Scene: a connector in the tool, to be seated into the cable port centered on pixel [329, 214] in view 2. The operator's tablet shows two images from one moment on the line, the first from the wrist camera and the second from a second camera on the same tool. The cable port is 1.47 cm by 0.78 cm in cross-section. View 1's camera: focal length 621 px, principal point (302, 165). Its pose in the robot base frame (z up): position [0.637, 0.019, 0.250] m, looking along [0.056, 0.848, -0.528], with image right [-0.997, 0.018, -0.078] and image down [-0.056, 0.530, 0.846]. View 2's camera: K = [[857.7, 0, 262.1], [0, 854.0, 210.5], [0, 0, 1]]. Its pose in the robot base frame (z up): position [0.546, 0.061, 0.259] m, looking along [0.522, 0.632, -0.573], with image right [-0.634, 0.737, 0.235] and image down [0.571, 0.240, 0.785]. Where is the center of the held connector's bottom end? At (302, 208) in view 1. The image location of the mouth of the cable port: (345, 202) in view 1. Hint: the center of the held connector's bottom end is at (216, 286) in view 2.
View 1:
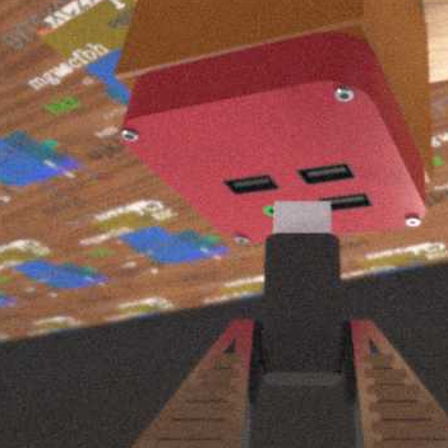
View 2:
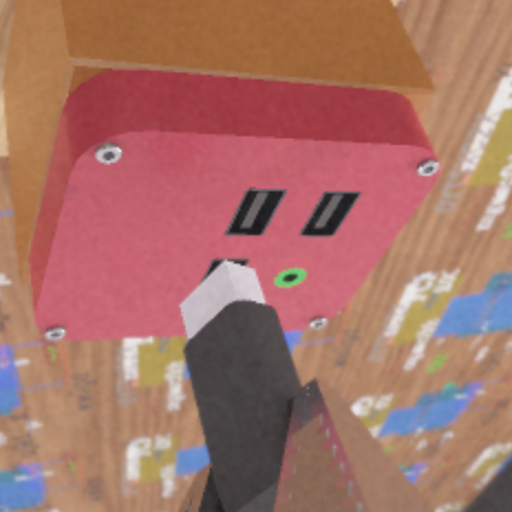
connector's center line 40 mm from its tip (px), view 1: (302, 362)
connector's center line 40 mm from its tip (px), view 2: (272, 480)
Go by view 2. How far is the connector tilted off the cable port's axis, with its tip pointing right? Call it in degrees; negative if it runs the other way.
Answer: -2
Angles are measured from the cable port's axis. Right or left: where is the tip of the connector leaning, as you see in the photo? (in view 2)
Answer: left
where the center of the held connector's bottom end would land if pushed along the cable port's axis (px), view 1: (307, 153)
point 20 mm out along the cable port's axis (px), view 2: (357, 292)
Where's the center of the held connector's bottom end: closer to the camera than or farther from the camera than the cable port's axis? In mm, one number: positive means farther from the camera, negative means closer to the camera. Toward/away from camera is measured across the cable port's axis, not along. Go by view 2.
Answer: -13
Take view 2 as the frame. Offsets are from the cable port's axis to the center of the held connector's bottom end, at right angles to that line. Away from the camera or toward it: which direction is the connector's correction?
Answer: Away from the camera.
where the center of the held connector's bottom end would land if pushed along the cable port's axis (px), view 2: (199, 215)
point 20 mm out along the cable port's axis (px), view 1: (343, 262)
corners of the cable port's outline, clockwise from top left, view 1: (319, 199), (364, 193), (372, 205), (328, 210)
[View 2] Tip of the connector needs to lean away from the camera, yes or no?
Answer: No
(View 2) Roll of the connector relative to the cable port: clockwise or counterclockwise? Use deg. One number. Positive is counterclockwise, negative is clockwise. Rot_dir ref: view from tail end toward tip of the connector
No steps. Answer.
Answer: -22
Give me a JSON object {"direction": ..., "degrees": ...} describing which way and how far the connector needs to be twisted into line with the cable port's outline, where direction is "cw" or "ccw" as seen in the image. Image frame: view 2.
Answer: {"direction": "ccw", "degrees": 22}
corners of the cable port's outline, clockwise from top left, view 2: (326, 192), (359, 193), (332, 235), (300, 234)
